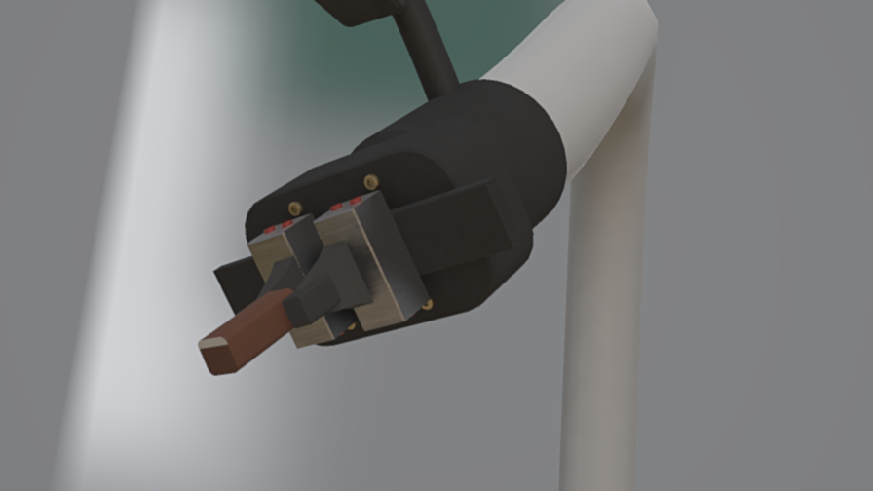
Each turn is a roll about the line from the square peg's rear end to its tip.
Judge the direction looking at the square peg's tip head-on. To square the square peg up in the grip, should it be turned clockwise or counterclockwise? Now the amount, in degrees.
5° counterclockwise
